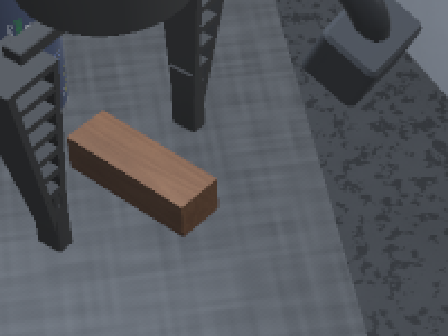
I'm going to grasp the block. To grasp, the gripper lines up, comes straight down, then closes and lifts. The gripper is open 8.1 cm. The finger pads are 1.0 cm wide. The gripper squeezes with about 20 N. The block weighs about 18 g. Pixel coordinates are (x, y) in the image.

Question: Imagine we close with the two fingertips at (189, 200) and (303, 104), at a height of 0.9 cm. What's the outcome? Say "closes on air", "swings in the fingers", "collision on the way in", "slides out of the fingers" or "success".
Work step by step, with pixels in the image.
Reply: Way in: a finger hits the block at (176, 181).
Answer: collision on the way in
